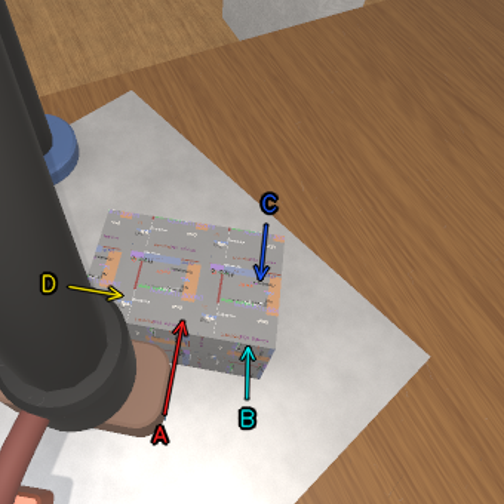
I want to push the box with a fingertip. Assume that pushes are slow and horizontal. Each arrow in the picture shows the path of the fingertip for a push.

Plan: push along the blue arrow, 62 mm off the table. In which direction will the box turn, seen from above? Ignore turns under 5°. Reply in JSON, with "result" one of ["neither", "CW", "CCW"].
{"result": "CW"}
